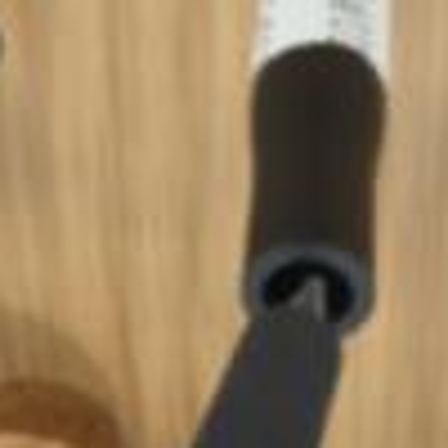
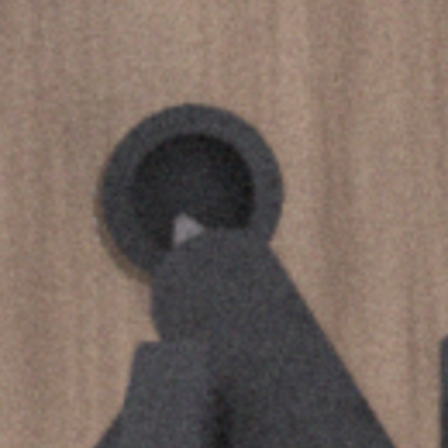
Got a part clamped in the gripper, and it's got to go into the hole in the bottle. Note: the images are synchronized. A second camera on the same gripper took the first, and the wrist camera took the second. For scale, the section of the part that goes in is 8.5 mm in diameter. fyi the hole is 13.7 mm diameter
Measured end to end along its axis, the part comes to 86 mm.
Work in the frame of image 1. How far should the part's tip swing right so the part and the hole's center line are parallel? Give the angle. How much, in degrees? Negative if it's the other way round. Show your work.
Tip at (316, 282)
30 mm back along its center line: (282, 377)
If it were straight, that would be at (309, 441)
The difference has a component of 29.8 px left
At about 8.06 px/mm, that's 29.8 / 8.06 = 3.7 mm
Its tail end leans asin(3.7 / 30) = 7° that way, so its tip points right
Answer: -7

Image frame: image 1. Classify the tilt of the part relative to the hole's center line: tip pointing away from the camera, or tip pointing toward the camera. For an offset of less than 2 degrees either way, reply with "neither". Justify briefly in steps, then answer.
Tip at (316, 282)
30 mm back along its center line: (282, 377)
If it were straight, that would be at (309, 441)
The difference has a component of 52.2 px toward the camera
At about 5.57 px/mm, that's 52.2 / 5.57 = 9.4 mm
Its tail end leans asin(9.4 / 30) = 18° that way, so its tip points away from the camera
Answer: Away

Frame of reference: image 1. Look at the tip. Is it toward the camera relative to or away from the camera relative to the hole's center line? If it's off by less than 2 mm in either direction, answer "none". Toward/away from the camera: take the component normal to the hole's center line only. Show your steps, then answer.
Tip at (316, 282), hole at (307, 295)
Gap along the axis ≈ 0.4 mm
Pushed straight in, it lands at (316, 280)
Its miss has a component of 15.8 px toward the camera
Scale that way ≈ 5.19 px/mm
Offset = 15.8 / 5.19 = 3.0 mm
Answer: Toward
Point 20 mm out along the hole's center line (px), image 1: (302, 397)
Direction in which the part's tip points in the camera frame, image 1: [0.18, -0.31, 0.93]
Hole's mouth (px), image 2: (193, 194)
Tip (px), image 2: (182, 222)
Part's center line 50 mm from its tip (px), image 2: (272, 404)
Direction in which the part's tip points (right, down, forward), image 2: [-0.25, -0.16, 0.96]
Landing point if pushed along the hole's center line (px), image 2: (182, 222)
